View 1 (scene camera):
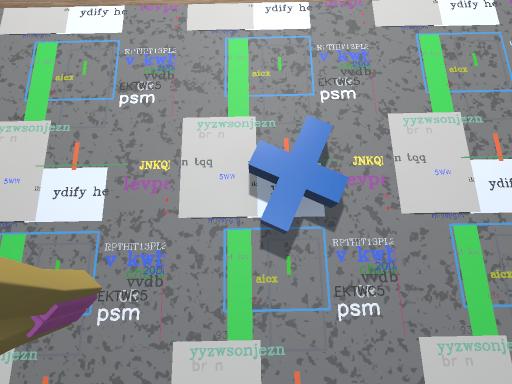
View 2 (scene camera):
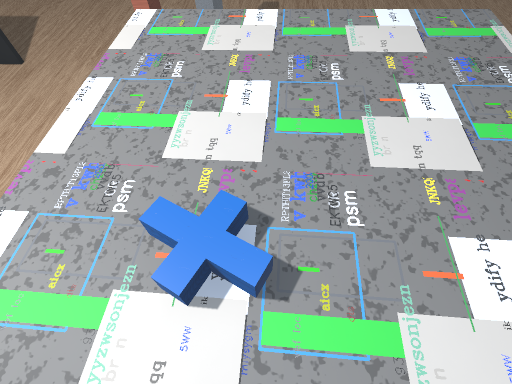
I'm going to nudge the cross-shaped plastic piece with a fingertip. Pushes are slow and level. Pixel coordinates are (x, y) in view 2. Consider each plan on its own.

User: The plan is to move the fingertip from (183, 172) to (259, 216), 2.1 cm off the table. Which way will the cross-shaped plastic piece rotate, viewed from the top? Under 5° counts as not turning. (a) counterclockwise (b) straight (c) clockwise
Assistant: c

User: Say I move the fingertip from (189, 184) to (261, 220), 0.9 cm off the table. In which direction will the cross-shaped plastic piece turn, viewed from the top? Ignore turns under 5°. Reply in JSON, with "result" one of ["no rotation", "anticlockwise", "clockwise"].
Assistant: {"result": "clockwise"}

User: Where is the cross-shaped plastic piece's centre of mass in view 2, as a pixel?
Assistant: (205, 244)

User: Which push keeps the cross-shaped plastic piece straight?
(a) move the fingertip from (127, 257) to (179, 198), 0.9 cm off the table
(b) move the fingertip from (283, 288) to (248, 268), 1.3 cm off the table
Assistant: (b)

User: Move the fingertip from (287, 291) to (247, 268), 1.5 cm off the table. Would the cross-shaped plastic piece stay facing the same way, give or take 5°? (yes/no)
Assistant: yes

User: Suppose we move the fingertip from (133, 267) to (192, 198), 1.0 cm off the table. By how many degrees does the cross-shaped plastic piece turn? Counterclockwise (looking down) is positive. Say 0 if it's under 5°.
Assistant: -46

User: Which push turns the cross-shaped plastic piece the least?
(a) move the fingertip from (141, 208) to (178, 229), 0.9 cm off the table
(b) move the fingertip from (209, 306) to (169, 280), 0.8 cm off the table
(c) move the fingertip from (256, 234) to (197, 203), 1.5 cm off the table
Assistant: (a)

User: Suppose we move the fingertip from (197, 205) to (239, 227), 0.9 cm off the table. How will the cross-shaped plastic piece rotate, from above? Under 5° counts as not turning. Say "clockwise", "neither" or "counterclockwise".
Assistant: clockwise
